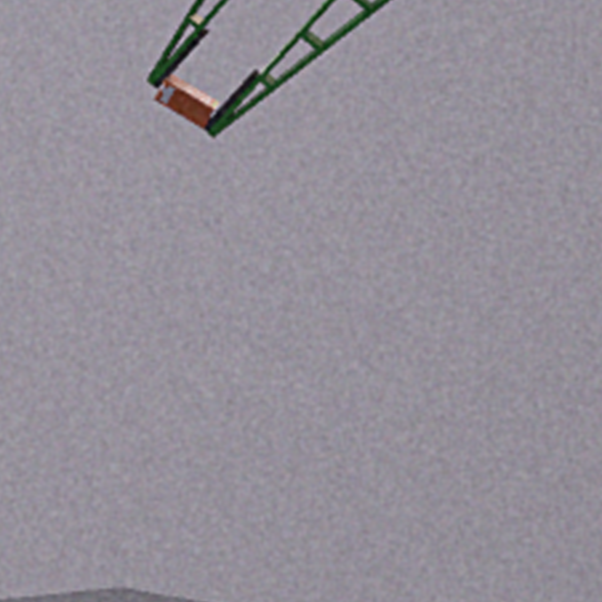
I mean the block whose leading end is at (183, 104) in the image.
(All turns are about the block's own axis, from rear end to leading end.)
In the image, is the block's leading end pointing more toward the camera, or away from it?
Toward
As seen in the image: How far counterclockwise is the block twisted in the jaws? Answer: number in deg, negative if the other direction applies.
10.1
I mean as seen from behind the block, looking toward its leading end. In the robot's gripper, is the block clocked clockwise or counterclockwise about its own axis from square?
Clockwise
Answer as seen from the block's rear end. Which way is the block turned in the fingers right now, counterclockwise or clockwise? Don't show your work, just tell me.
Clockwise
